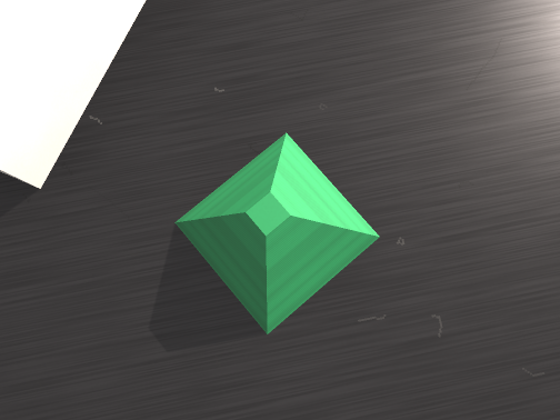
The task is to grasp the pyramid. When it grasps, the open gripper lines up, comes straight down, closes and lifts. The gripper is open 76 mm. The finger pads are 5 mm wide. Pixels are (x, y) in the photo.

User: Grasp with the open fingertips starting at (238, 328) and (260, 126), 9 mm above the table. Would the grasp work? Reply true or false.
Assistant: false
